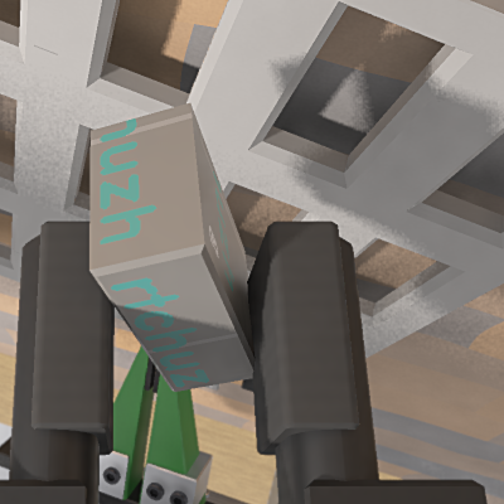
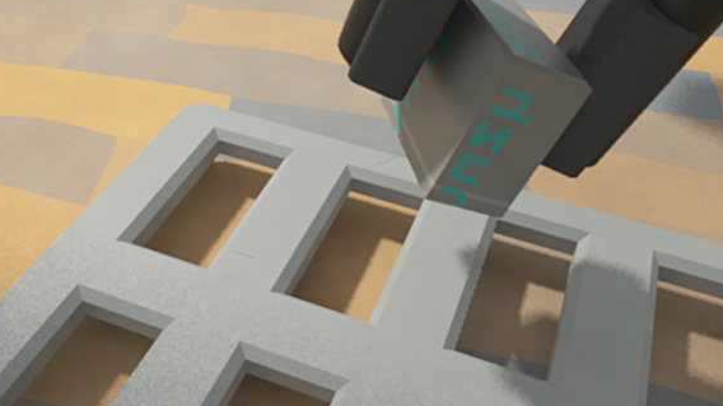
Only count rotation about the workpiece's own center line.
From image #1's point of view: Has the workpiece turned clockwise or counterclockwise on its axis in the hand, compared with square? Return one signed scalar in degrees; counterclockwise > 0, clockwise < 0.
19.0
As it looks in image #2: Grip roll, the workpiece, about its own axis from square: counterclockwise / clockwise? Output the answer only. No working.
counterclockwise
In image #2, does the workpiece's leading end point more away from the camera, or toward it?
away
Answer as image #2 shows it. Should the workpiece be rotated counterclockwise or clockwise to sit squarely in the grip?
clockwise
